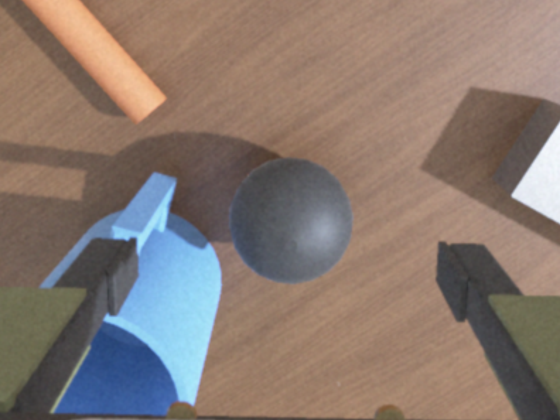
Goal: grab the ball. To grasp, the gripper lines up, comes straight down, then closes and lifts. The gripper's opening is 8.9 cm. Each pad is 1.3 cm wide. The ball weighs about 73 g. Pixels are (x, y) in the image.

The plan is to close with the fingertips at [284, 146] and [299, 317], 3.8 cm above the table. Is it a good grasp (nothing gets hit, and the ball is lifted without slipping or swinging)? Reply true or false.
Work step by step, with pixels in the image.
Way in: clear.
The fingers overlap it by 2.4 cm from their tips.
Width at the pads: 5.9 cm
Once gripped, the pads press on it about 10° from head-on.
Weight: about 73 g
Center of mass: [290, 219], 0.1 cm horizontally from the middle of where it's gripped
The pads can hold that.
Answer: true
